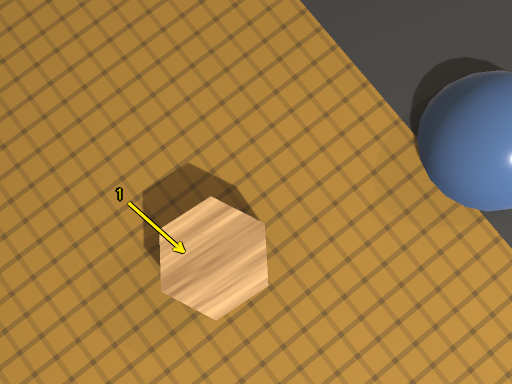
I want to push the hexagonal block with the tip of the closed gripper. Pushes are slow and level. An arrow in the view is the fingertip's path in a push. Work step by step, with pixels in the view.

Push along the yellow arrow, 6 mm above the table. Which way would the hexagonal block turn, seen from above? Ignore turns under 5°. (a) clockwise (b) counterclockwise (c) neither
Center of mass: (216, 256)
Path: (129, 203) to (183, 251)
Looking along the push, its line passes 9 mm right of the center of mass.
Pushing on the right turns it counterclockwise.
Answer: b
